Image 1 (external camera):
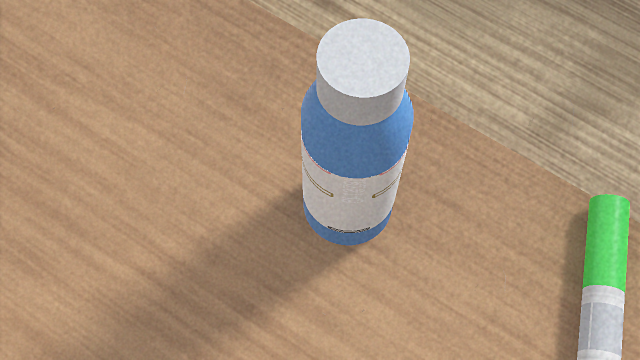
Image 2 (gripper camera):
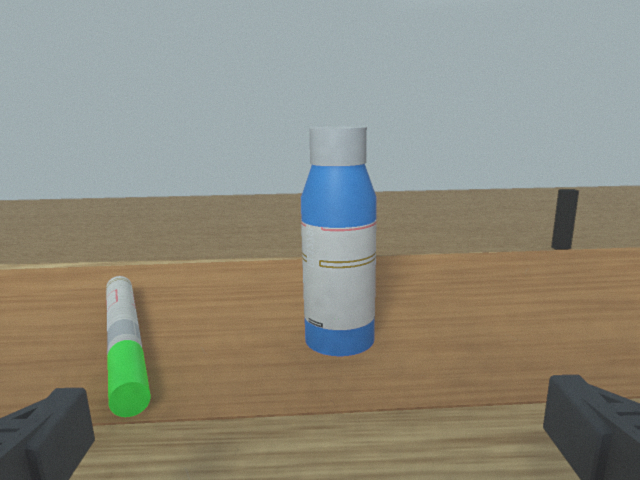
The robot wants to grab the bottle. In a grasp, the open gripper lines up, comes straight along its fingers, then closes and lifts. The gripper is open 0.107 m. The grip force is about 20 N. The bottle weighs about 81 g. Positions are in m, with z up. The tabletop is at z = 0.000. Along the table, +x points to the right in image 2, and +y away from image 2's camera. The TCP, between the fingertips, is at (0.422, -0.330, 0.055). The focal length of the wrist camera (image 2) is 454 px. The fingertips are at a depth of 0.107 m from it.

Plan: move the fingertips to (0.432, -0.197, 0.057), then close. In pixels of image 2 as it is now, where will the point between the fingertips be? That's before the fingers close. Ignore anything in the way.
(340, 241)

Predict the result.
It's held firmly, and lifts cleanly.

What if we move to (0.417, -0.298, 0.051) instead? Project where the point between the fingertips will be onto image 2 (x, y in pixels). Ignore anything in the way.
(304, 353)

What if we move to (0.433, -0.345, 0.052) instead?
(376, 469)
